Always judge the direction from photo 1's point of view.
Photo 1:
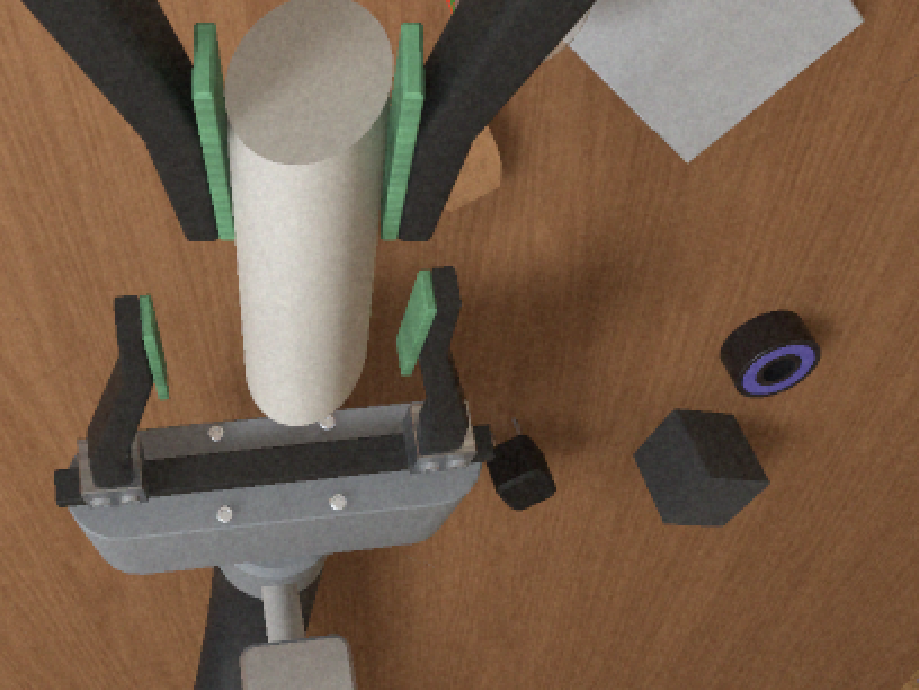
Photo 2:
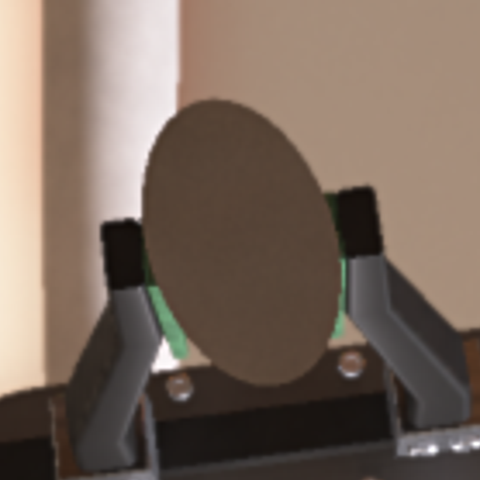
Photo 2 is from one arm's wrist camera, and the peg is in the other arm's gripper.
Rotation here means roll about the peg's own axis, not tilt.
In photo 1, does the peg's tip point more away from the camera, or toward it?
away

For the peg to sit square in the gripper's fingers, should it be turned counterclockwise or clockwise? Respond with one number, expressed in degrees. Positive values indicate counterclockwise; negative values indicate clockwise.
11
